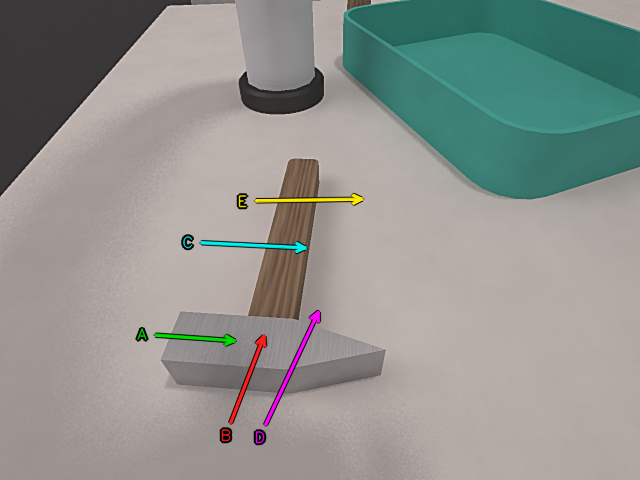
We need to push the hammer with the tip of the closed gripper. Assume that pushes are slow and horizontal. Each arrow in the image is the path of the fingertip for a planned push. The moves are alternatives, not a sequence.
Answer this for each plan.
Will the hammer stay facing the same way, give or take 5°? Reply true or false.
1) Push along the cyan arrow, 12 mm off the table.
false
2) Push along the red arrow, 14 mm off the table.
true
